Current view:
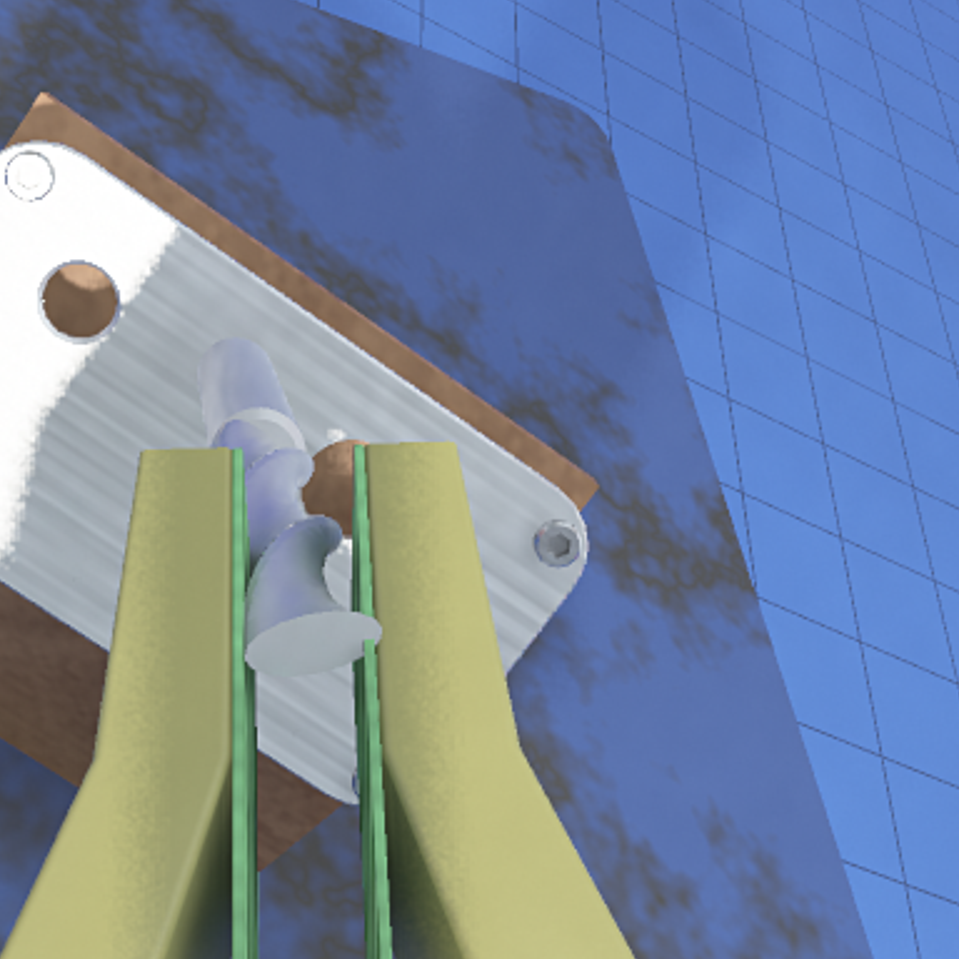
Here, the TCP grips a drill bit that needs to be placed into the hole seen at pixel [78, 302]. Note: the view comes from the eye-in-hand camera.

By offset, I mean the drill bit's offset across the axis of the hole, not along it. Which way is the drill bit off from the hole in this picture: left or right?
right

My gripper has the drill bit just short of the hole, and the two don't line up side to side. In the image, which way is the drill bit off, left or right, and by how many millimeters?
Right, 19.2 mm

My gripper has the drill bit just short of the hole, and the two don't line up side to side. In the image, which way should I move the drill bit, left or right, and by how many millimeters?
Left, 19.2 mm

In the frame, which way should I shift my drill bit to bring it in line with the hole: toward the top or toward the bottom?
top

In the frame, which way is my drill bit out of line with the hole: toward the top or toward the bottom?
bottom

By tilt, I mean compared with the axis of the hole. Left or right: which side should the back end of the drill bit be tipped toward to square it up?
Left

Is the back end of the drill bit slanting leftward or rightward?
It slants rightward.

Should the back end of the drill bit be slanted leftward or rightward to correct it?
It should be slanted leftward.
